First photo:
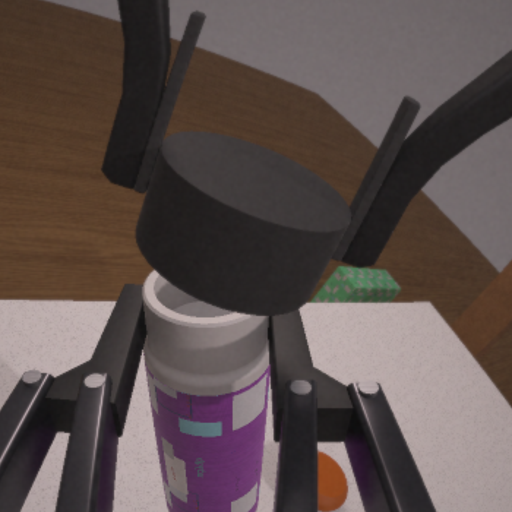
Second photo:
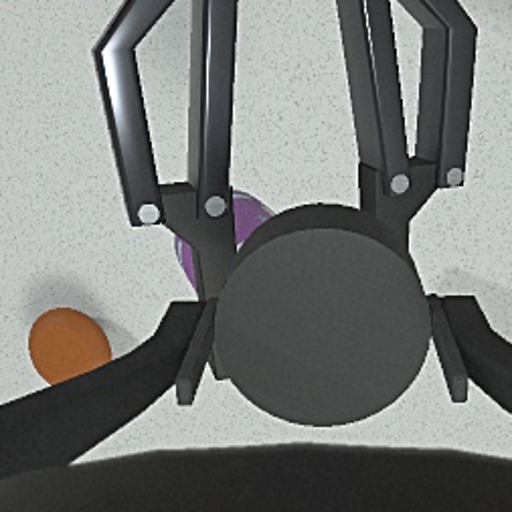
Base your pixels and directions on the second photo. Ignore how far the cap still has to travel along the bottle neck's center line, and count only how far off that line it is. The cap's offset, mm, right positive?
-7 mm
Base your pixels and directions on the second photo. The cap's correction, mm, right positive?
7 mm
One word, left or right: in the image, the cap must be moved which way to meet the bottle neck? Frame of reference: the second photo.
right
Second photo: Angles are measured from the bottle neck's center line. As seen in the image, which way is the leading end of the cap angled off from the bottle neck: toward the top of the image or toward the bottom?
top
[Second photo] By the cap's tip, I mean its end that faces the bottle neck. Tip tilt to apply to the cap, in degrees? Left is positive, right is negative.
+19°
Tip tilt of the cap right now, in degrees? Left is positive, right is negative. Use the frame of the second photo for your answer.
-19°
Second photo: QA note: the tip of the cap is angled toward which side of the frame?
Right
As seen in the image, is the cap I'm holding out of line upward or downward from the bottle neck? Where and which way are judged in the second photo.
upward
